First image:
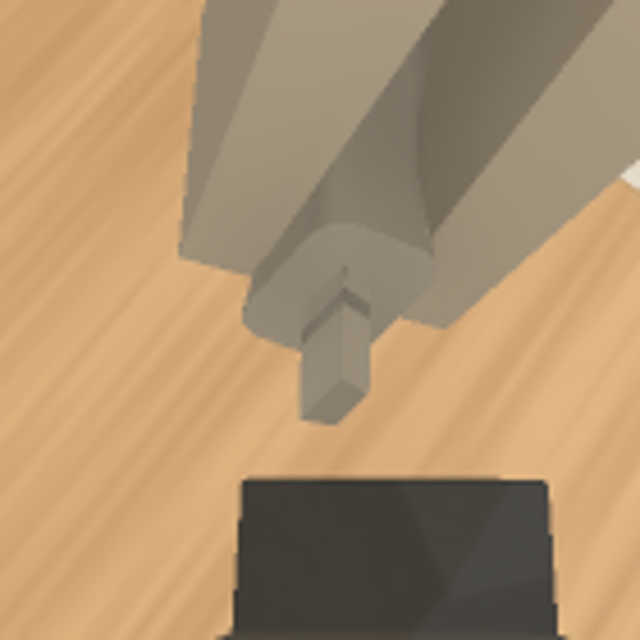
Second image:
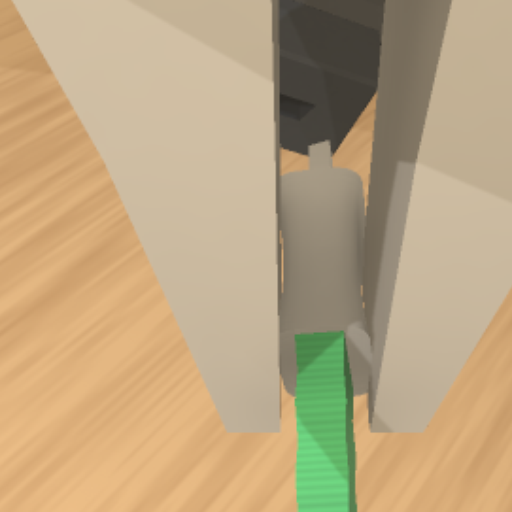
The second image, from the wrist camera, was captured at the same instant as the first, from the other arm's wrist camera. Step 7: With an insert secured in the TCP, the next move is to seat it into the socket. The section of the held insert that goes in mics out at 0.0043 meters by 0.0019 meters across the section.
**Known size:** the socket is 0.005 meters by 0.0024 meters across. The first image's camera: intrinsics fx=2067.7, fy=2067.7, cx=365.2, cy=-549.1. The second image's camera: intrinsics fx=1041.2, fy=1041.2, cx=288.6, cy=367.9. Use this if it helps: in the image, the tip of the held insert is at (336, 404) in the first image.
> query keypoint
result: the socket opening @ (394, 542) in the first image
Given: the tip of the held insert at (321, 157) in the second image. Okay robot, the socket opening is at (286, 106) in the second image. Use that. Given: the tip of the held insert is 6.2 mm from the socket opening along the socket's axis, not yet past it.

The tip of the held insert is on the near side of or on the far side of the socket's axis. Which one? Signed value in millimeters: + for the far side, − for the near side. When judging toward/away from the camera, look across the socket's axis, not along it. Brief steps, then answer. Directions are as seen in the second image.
The second image: tip at (321, 157), socket at (286, 106)
The first image: tip at (336, 404), socket at (394, 542)
Let g be the gap along the axis, d the offset away from the second image's camera, and s the offset to the right in the second image
s ≈ 3.1 mm
In the second image it looks 4.4 mm out along the axis: 0.71 g + 0.71 d - 0.02 s = 4.4
In the first image it looks 6.0 mm out along the axis: 0.87 g - 0.45 d + 0.21 s = 6.0
Solving: g = 6.2 mm, d = 0.1 mm
Final answer: 0.1

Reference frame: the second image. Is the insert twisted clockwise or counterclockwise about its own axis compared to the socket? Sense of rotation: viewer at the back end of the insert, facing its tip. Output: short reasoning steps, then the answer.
Across its tip, its midline runs from (310, 158) to (331, 156)
Matched to the socket, that would run from (316, 163) to (325, 150)
So it's rolled about 59° clockwise
Final answer: Clockwise

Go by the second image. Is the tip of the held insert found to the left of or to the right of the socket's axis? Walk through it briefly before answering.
Tip at (321, 157), socket at (286, 106)
Gap along the axis ≈ 6.2 mm
Pushed straight in, it lands at (320, 106)
Its miss has a component of 33.9 px right
Scale that way ≈ 10.94 px/mm
Offset = 33.9 / 10.94 = 3.1 mm
Final answer: Right

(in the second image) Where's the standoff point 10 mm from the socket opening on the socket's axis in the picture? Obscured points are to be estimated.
(286, 190)

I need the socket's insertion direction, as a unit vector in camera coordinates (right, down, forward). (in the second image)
[0.00, -0.86, 0.51]

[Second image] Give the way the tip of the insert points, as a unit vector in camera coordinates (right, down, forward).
[0.00, -0.86, 0.51]

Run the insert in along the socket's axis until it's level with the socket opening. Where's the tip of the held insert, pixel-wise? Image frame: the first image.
(333, 527)

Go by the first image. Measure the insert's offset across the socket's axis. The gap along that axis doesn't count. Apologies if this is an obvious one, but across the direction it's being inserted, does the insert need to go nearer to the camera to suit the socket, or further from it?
further

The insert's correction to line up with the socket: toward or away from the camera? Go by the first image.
Away
